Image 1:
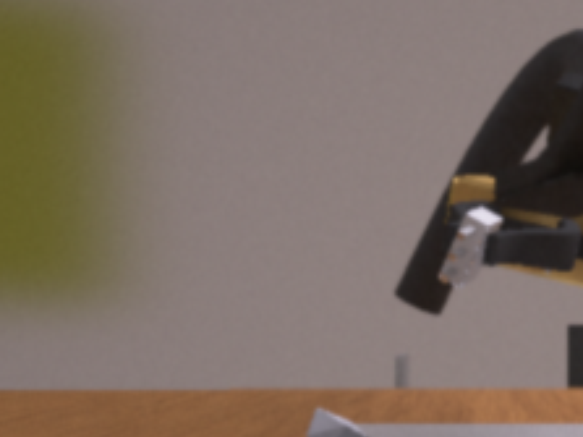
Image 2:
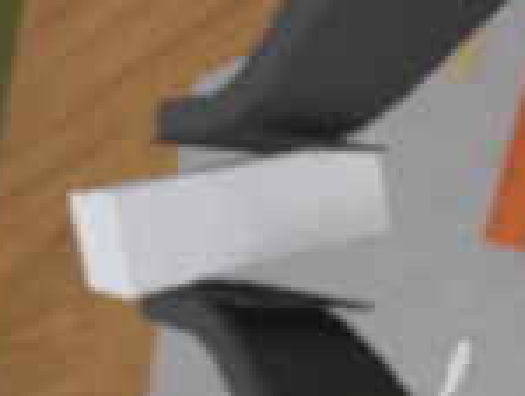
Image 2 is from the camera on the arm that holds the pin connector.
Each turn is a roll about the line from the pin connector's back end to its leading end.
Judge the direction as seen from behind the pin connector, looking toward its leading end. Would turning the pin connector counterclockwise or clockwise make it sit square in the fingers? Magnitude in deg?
17° clockwise
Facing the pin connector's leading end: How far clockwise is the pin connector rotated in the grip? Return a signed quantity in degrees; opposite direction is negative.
+17
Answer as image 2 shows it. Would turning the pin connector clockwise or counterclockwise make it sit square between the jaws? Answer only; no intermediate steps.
clockwise
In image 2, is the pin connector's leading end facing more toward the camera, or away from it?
away
